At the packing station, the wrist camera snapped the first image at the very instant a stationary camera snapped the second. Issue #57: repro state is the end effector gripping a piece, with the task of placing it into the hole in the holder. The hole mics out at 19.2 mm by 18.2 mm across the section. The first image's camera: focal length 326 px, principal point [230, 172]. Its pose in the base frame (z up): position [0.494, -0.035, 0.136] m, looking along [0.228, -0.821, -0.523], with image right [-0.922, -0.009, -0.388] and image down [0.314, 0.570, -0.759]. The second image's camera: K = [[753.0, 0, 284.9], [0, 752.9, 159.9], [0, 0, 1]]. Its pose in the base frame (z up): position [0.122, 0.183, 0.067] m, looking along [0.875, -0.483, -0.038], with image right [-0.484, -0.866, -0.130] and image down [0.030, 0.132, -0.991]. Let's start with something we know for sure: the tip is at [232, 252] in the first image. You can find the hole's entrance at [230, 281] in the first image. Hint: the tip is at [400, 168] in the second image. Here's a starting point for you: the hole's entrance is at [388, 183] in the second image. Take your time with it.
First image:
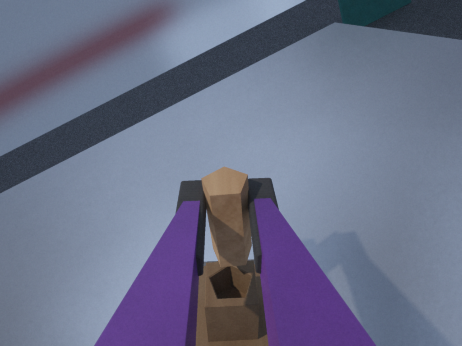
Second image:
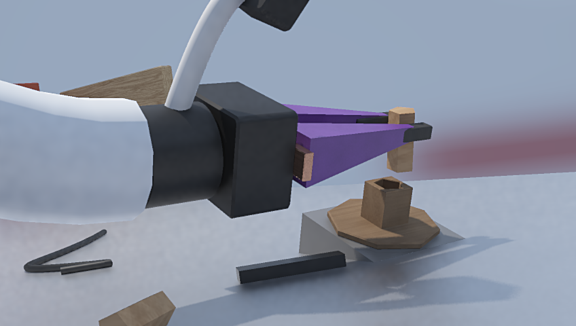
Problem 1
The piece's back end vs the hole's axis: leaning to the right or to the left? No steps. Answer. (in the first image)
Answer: left
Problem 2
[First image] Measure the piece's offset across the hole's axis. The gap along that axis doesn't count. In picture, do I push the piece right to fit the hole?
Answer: No
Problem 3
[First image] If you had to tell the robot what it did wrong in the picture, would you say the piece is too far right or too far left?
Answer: I'd say it's too far right.
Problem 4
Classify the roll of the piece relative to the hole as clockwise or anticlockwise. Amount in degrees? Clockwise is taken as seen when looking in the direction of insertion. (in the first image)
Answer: clockwise, 1°
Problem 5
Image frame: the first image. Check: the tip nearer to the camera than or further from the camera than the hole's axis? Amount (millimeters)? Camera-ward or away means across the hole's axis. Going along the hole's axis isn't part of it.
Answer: further, 8 mm
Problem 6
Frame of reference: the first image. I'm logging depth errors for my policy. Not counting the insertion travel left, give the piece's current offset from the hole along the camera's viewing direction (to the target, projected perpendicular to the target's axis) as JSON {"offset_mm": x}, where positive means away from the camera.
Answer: {"offset_mm": 8}
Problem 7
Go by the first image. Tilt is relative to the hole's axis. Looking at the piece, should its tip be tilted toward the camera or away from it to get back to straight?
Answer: toward
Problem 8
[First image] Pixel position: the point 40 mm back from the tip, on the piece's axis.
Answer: [224, 184]
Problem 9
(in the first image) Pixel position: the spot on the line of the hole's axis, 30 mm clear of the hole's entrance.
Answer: [229, 233]
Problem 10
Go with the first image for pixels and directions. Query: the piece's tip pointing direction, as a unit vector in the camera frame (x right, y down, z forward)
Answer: [0.08, 0.79, 0.61]
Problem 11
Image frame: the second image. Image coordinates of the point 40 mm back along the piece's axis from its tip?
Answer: [402, 112]
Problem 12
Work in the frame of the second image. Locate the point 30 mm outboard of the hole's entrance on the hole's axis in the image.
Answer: [394, 142]
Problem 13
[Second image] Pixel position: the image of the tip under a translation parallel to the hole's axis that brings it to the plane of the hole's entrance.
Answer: [398, 183]
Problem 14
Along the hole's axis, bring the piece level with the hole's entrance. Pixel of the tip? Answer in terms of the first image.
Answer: [233, 268]
